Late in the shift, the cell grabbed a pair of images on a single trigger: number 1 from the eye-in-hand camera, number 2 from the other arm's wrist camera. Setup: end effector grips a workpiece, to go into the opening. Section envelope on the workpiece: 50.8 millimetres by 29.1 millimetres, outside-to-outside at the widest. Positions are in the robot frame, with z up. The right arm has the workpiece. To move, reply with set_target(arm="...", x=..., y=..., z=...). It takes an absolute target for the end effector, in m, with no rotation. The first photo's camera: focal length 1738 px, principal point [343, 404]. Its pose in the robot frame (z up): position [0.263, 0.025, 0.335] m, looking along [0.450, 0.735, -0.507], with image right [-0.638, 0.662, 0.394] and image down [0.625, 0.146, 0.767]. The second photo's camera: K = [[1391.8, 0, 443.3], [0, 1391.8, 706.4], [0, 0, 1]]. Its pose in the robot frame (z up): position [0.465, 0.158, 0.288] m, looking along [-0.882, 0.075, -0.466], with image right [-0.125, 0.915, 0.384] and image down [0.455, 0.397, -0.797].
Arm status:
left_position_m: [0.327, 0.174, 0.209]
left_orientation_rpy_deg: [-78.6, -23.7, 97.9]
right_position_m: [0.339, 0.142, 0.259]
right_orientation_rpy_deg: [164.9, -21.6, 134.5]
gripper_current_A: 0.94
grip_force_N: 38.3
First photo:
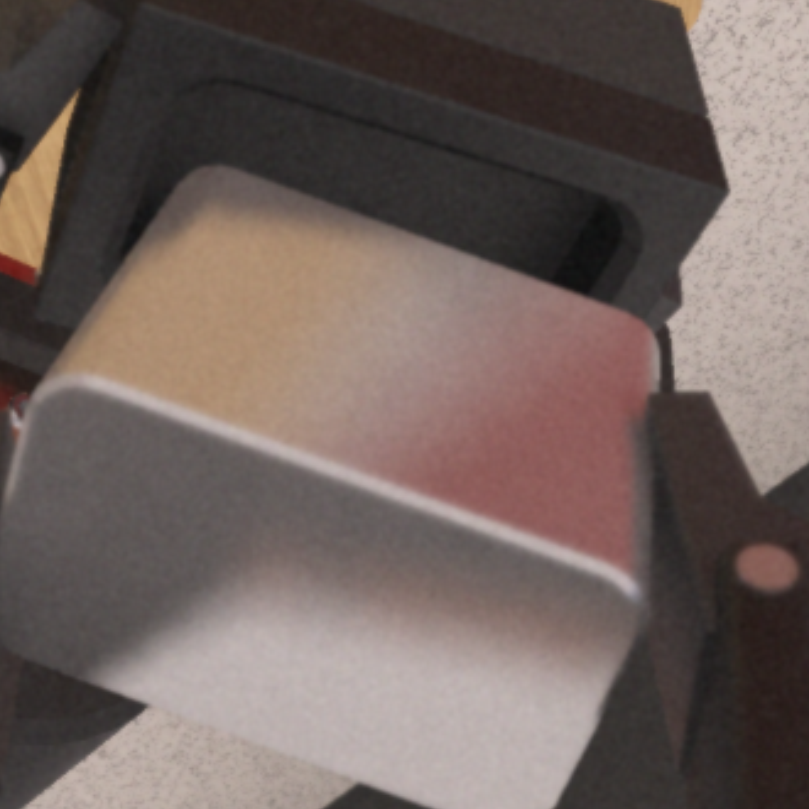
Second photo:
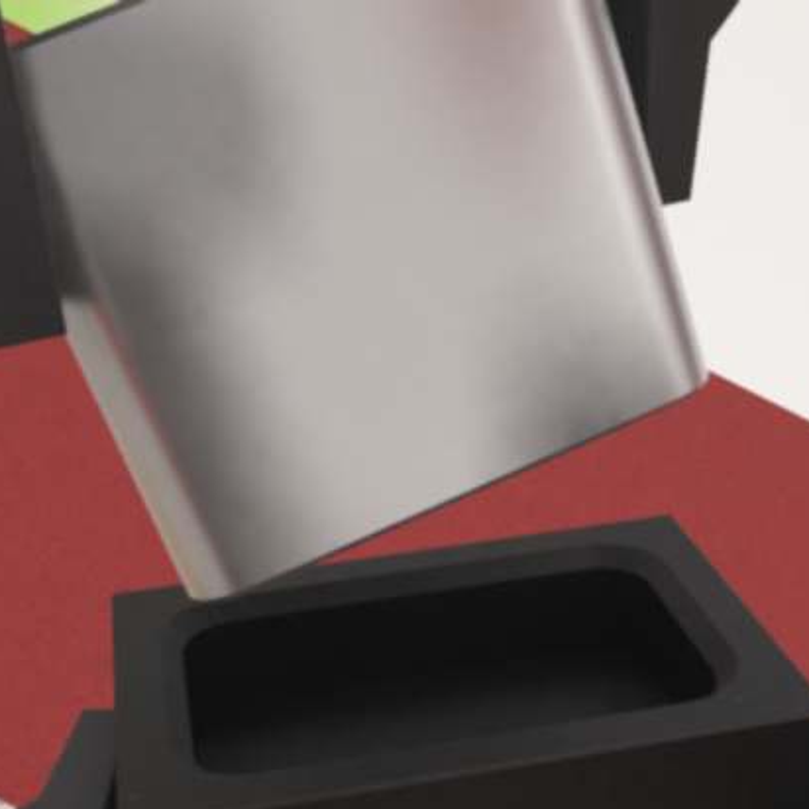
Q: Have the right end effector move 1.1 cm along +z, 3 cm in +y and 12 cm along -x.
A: set_target(arm="right", x=0.219, y=0.172, z=0.270)

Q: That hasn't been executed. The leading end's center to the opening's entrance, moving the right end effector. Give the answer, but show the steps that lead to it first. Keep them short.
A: Now at [0.339, 0.142, 0.259]
Move by [0.000, 0.008, -0.017]
x: 0.339 + 0.000 = 0.339
y: 0.142 + 0.008 = 0.150
z: 0.259 - 0.017 = 0.242
Answer: set_target(arm="right", x=0.339, y=0.150, z=0.242)
